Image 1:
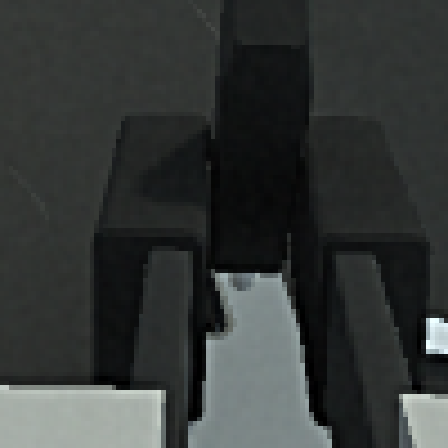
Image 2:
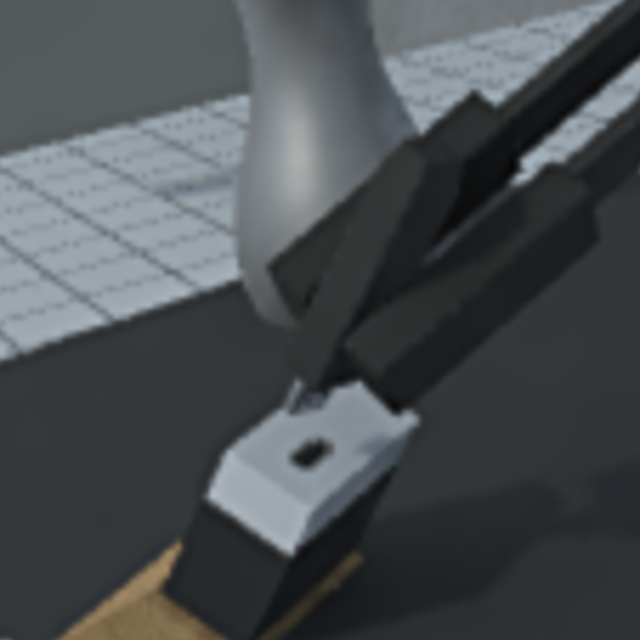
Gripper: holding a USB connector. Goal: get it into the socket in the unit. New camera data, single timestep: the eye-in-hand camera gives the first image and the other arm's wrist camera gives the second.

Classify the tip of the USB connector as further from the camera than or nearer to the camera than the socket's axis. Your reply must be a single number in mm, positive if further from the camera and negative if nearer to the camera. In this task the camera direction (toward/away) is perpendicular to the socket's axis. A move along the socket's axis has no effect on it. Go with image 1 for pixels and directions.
1.7
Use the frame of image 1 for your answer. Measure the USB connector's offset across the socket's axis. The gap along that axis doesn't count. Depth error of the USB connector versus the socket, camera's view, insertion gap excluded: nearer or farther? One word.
farther
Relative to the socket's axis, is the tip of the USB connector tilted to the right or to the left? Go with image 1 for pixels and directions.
Left
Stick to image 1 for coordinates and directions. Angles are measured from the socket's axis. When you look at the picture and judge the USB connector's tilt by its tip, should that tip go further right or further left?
The tip should go further right.
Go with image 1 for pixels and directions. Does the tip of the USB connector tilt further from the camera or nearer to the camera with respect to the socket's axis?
Further
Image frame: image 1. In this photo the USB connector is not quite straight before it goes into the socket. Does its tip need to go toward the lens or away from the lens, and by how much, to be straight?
Toward the lens, 4°
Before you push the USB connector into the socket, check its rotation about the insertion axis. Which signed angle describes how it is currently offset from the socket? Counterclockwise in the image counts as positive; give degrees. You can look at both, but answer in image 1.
-16°
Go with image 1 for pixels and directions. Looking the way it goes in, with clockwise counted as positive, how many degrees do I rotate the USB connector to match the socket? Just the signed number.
-16
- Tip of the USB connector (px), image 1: [242, 257]
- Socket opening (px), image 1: [207, 300]
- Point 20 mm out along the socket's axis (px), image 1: [209, 203]
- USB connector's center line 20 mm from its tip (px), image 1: [252, 167]
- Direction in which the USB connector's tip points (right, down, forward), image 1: [-0.02, 0.48, 0.88]
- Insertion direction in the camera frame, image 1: [0.01, 0.55, 0.83]
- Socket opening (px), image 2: [311, 453]
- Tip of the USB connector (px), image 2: [303, 408]
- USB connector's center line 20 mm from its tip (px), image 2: [355, 305]
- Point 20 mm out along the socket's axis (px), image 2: [357, 357]
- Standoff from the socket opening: 6.8 mm
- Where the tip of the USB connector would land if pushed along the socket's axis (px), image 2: [288, 440]
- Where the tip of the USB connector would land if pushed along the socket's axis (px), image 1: [240, 288]
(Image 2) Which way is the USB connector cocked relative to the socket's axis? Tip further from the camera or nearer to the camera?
Nearer
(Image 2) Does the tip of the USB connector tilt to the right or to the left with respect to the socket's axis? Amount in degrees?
1° left
